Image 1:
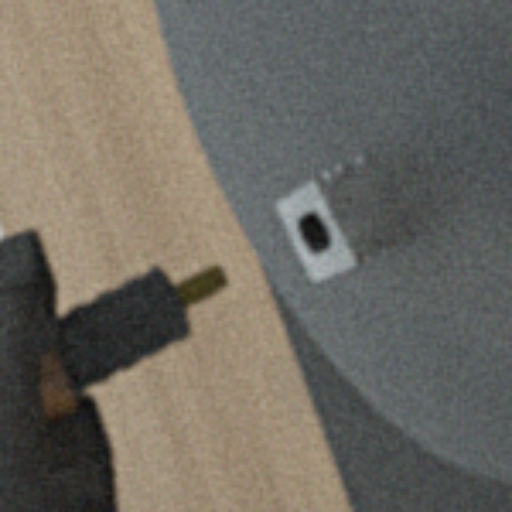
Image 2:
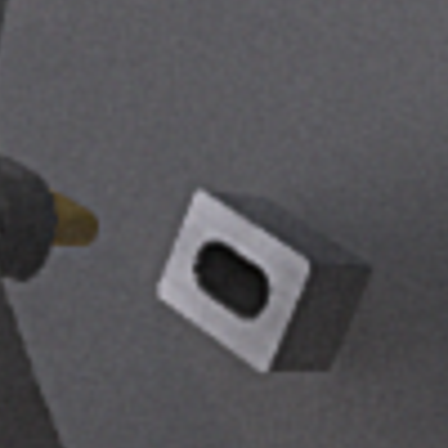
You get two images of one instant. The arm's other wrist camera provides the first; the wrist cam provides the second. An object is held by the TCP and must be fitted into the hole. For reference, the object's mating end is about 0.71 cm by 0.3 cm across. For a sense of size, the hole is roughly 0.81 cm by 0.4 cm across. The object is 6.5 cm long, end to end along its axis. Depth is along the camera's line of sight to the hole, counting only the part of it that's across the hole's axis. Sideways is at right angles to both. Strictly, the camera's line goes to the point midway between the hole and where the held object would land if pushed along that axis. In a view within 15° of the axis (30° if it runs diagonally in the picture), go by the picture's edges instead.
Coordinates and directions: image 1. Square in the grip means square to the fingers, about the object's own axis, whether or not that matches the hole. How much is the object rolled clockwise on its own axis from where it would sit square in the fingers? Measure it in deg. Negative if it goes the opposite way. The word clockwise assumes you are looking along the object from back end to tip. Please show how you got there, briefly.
Across its tip, its midline runs from [211, 266] to [223, 290]
Square in the fingers, that would run from [213, 266] to [221, 289]
So it's rolled about 27° counterclockwise
Answer: -27
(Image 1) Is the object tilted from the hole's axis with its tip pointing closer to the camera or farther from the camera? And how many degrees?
Farther, 3°
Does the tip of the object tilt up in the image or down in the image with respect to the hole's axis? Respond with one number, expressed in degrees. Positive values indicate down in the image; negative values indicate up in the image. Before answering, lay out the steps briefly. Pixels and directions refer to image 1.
Tip at [217, 278]
20 mm back along its center line: [72, 352]
If it were straight, that would be at [68, 347]
The difference has a component of 6.7 px down in the image
At about 9.33 px/mm, that's 6.7 / 9.33 = 0.7 mm
Its back end leans asin(0.7 / 20) = 2° that way, so its tip points up in the image
Answer: -2
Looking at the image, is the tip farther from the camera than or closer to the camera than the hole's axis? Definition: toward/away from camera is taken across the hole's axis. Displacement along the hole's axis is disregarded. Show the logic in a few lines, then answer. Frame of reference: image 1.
Image 1: tip at [217, 278], hole at [313, 232]
Image 2: tip at [70, 218], hole at [231, 279]
Let g be the gap along the axis, d the offset away from image 1's camera, and s the offset downward in image 1
s ≈ 0.1 mm
In image 1 it looks 12.9 mm out along the axis: 0.92 g + 0.38 d = 12.9
In image 2 it looks -4.2 mm across the axis (down is positive): -0.43 d + 0.9 s = -4.2
Solving: g = 9.9 mm, d = 10.0 mm
Answer: Farther
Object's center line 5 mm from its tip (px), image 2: [25, 217]
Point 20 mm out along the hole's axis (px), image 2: [51, 269]
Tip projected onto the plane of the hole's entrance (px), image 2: [155, 225]
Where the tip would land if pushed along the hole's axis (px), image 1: [286, 246]
